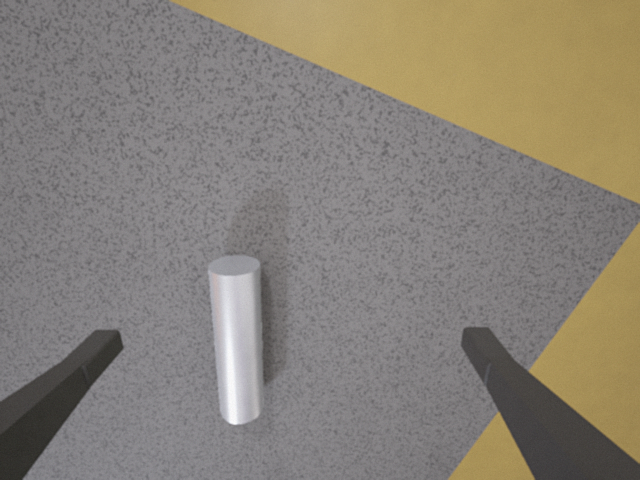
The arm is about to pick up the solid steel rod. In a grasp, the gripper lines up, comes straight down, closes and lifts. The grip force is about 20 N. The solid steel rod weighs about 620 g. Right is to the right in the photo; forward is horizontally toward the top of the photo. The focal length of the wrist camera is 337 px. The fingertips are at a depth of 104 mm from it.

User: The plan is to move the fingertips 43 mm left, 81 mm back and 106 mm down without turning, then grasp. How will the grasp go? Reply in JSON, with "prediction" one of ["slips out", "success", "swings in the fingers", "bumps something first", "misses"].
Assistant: {"prediction": "success"}

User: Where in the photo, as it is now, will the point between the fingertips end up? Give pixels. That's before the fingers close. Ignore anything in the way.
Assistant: [244, 342]

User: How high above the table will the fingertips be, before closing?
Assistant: 9 mm

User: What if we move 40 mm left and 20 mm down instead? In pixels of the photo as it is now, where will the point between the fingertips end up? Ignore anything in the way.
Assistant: [185, 303]

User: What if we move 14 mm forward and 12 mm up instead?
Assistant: [285, 321]

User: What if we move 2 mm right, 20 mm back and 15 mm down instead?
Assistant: [302, 358]

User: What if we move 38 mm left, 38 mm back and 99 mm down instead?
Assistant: [244, 291]

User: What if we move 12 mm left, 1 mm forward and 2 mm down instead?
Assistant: [253, 331]

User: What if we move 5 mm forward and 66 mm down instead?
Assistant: [302, 247]

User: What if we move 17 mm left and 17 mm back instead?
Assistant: [239, 380]
